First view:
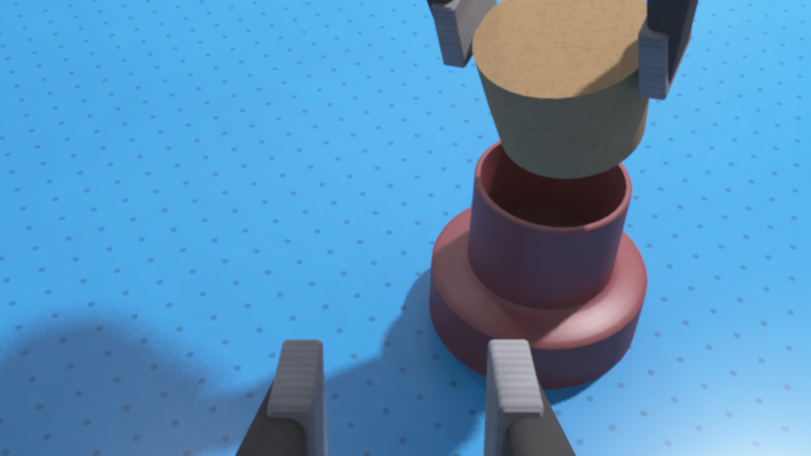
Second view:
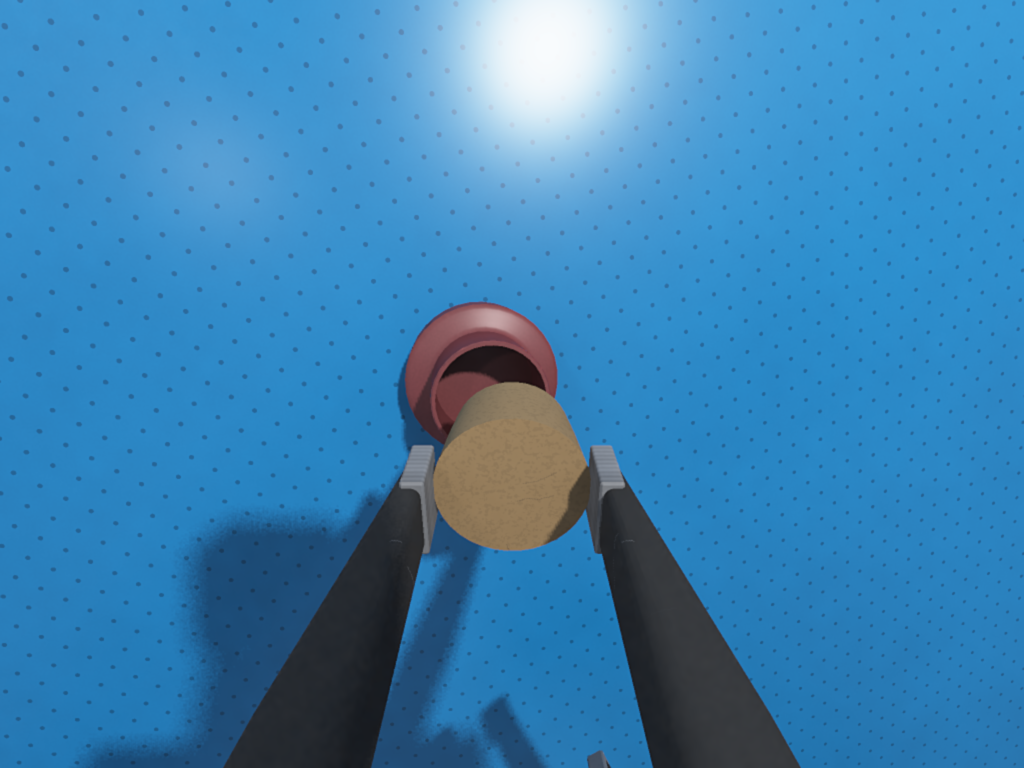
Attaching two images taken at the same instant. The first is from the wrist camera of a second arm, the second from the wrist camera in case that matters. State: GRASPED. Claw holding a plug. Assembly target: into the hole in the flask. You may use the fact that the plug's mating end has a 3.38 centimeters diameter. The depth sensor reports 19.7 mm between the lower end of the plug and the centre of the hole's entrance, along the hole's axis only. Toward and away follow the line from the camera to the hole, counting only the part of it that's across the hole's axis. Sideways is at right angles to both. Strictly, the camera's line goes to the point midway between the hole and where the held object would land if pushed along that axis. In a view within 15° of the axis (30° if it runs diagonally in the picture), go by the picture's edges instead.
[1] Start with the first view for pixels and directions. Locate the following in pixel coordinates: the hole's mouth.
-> [553, 177]

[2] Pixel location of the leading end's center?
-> [571, 125]

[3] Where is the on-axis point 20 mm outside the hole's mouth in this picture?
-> [564, 108]

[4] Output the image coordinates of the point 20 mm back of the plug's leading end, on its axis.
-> [564, 53]

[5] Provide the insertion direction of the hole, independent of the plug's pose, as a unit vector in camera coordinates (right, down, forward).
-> [-0.02, 0.73, 0.69]

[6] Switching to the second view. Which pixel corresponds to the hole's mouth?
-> [491, 400]

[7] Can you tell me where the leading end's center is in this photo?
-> [511, 434]

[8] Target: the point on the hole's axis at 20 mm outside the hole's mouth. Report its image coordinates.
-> [499, 418]

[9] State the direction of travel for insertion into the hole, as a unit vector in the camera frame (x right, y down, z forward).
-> [-0.14, -0.21, 0.97]

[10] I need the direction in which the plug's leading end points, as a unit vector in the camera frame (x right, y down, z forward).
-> [0.00, -0.40, 0.92]

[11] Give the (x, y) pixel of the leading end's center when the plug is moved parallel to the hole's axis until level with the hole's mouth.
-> [502, 415]

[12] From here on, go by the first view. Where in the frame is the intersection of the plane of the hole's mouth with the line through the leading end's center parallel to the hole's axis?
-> [559, 193]

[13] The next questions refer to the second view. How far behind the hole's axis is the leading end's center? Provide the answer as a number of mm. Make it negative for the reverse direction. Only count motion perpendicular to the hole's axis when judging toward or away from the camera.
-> 6

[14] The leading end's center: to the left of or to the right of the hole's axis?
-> right

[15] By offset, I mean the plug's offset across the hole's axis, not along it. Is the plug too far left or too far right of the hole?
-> right

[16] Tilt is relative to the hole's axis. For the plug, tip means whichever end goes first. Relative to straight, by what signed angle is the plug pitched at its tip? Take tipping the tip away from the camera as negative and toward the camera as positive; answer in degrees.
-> +8°

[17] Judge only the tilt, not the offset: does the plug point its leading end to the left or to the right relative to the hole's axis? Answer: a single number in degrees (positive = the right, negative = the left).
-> 12

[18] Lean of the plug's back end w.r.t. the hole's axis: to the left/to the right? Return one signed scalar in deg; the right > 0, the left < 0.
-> -12
